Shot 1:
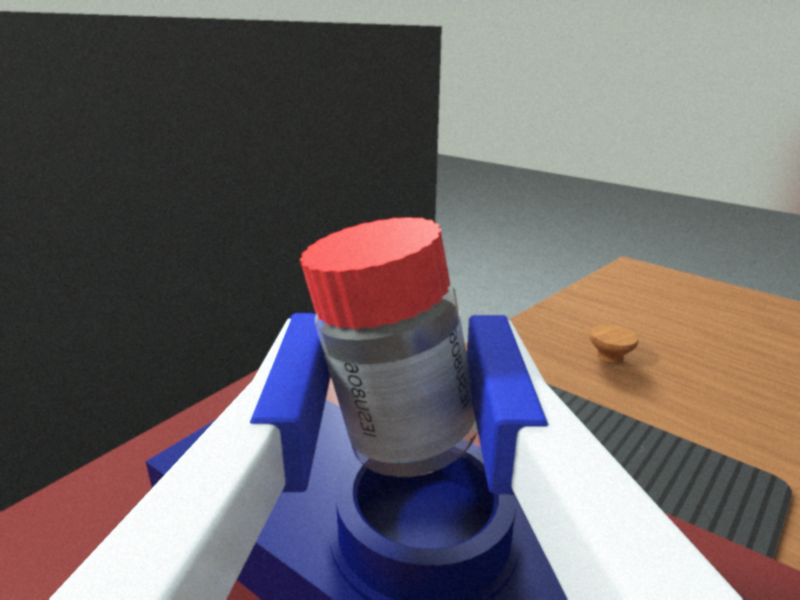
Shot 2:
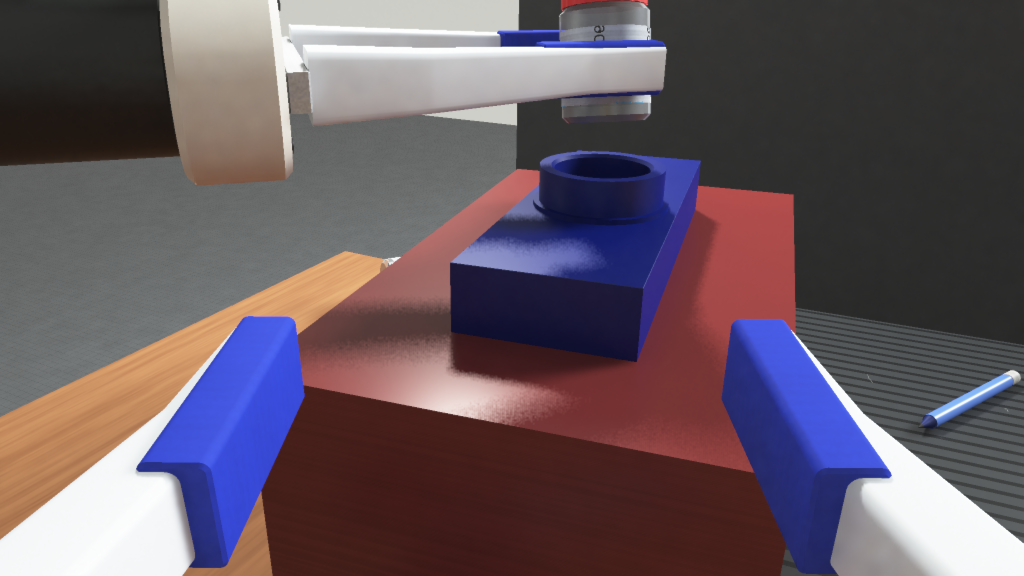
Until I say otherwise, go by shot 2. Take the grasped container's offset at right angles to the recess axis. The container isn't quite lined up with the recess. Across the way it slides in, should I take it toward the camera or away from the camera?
toward

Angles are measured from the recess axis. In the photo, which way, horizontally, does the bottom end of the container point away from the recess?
Right

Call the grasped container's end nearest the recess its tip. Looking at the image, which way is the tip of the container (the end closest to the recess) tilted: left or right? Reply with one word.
right

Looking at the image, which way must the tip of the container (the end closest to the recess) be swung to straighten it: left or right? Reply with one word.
left

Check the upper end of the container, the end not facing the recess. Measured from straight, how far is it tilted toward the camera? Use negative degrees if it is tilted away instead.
-11°
